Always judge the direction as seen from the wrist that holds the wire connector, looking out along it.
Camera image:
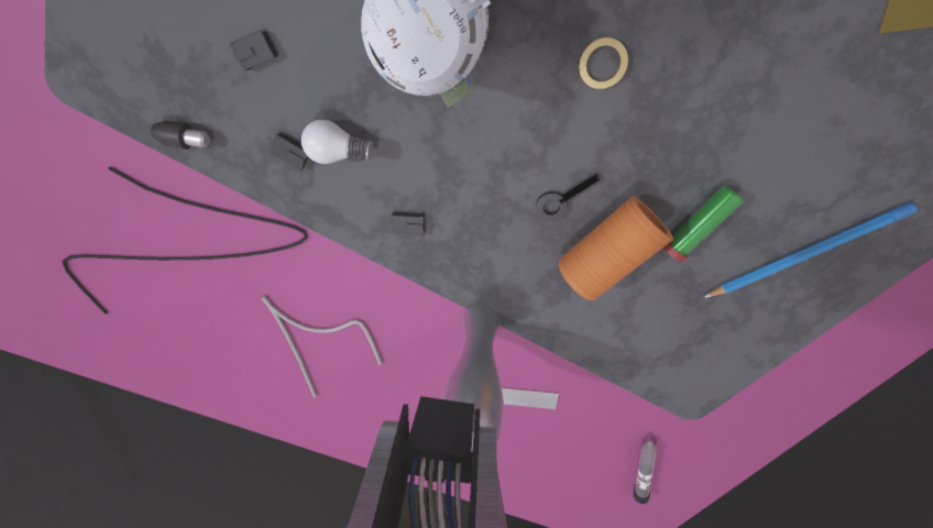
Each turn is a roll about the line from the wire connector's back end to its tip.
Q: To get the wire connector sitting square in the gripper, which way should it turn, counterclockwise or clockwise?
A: Counterclockwise

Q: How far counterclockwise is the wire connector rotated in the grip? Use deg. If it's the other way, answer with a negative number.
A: -5
